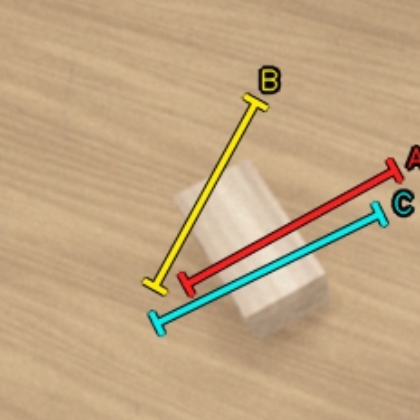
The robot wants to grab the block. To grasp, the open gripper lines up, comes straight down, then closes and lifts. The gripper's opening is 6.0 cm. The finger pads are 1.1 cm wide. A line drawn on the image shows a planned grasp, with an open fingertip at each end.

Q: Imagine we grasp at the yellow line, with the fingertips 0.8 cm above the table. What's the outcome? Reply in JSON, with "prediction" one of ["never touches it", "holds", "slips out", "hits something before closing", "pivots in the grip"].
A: {"prediction": "slips out"}
